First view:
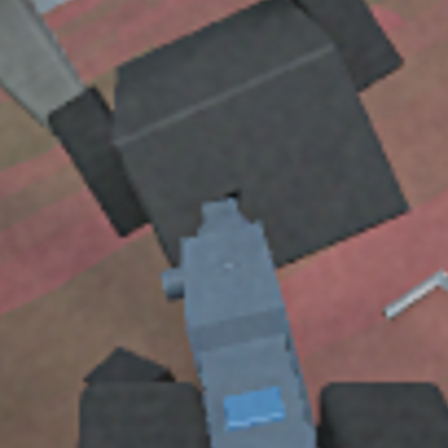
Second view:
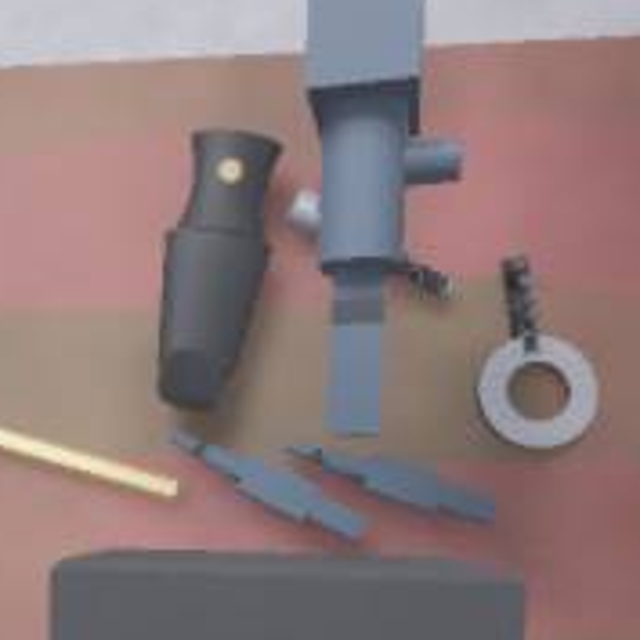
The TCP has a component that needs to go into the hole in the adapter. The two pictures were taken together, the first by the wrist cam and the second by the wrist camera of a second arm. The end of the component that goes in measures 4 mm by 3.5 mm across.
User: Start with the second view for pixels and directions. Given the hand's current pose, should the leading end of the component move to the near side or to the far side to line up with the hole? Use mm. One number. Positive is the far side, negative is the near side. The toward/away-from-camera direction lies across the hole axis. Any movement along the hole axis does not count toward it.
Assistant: +3.4
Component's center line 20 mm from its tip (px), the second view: [363, 173]
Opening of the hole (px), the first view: [226, 207]
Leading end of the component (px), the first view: [220, 209]
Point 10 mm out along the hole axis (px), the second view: [347, 435]
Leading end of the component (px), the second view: [354, 435]
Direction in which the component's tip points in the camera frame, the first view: [0.06, -0.10, 0.99]
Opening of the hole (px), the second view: [345, 558]
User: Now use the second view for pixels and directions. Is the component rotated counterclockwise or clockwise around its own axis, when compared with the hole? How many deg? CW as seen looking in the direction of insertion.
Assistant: Unclear from this view: probably between 22° clockwise and 10° counterclockwise. A closer look or another angle would help.
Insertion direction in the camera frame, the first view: [0.03, -0.13, 0.99]
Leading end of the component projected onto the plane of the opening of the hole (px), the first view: [214, 184]
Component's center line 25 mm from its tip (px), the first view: [235, 287]
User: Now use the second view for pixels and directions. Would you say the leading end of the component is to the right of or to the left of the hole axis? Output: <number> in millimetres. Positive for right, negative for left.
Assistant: +0.5
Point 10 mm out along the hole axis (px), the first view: [233, 235]
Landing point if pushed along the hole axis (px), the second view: [351, 560]
